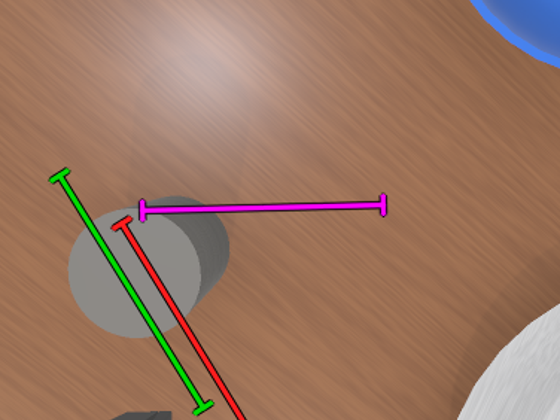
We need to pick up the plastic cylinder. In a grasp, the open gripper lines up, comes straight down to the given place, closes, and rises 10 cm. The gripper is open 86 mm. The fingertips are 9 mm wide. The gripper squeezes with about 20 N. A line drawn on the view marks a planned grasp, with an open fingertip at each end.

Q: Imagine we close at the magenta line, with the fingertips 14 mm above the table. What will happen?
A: A finger hits the plastic cylinder on the way in.
